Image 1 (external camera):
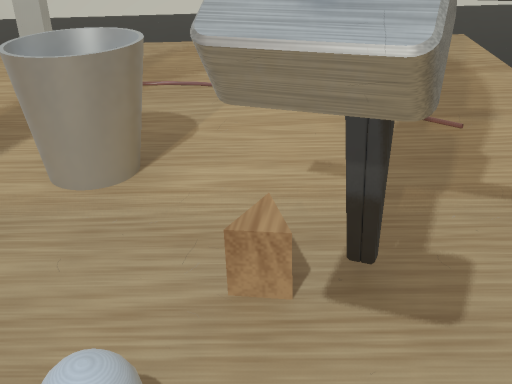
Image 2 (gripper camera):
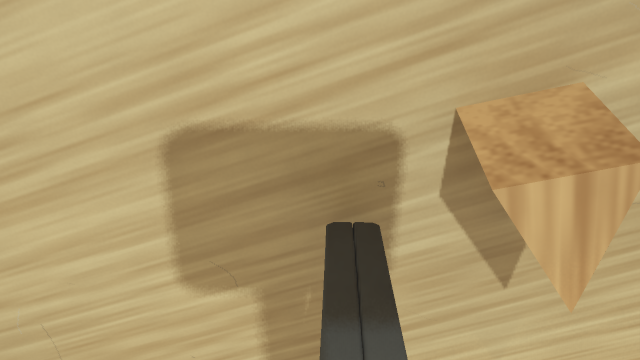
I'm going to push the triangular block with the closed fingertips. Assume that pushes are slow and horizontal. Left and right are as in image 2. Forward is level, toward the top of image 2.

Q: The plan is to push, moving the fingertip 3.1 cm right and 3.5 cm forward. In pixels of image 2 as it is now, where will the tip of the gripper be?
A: [490, 114]

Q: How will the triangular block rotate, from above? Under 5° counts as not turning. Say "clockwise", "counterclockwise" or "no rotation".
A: clockwise
